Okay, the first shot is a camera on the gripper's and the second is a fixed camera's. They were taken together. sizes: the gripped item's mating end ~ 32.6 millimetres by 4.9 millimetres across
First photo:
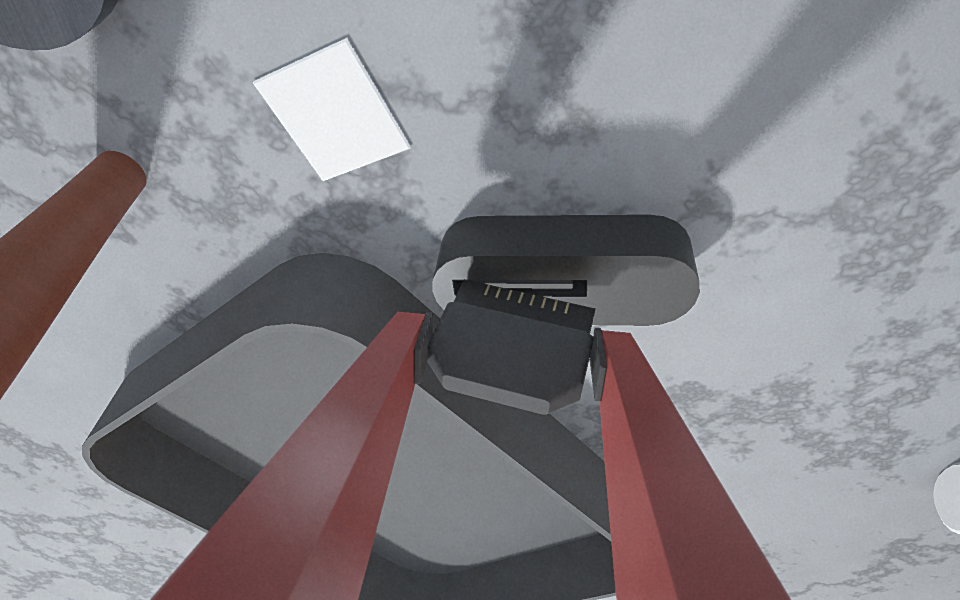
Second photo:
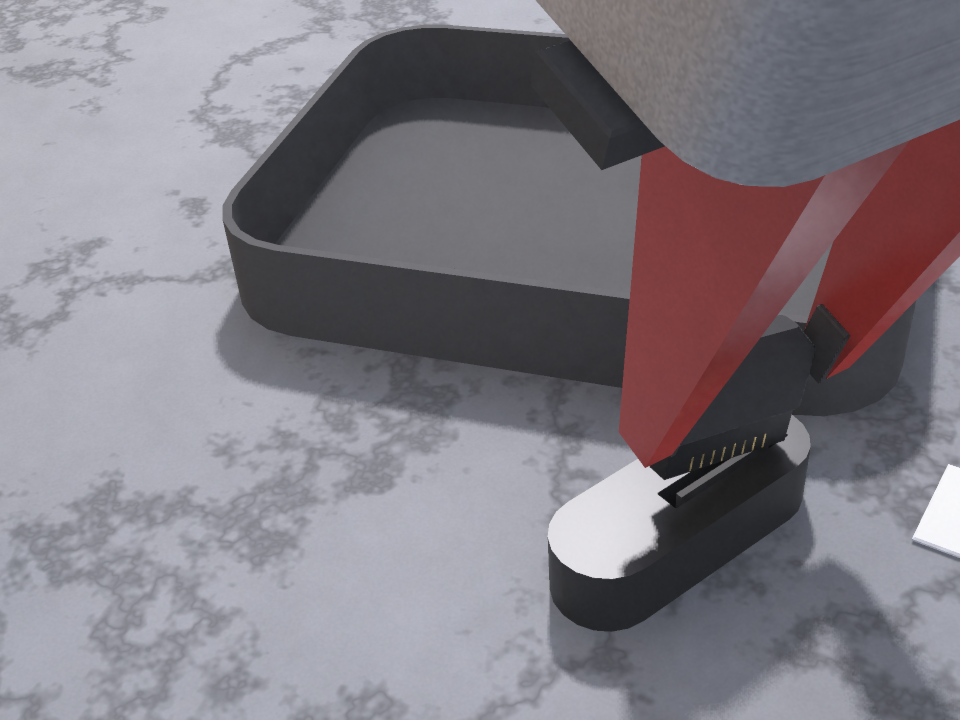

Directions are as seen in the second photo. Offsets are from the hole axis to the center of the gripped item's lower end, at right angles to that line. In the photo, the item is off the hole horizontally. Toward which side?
The left side

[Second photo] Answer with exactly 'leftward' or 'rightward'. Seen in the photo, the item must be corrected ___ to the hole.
rightward

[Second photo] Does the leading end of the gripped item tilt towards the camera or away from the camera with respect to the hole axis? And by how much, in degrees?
towards, 9 degrees

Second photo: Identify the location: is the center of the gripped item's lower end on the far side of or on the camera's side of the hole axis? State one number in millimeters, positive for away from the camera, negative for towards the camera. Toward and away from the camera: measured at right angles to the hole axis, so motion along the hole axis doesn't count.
-2.0

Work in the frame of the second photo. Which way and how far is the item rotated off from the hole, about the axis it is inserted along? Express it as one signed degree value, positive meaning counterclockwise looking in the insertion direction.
-6°

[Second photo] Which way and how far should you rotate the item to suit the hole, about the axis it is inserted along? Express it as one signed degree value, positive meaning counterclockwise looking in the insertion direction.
+6°
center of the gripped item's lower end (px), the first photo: [528, 299]
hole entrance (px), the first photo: [519, 288]
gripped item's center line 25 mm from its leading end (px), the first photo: [500, 378]
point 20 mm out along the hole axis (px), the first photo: [514, 348]
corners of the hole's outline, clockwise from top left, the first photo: [451, 279], [587, 280], [586, 297], [454, 295]
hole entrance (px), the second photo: [724, 463]
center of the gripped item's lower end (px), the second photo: [718, 454]
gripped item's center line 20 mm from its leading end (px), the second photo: [737, 373]
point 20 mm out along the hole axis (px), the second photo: [730, 391]
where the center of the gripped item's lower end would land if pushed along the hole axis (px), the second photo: [717, 469]
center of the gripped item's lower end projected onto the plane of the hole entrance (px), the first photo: [528, 287]

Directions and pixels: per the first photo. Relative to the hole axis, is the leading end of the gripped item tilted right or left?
right
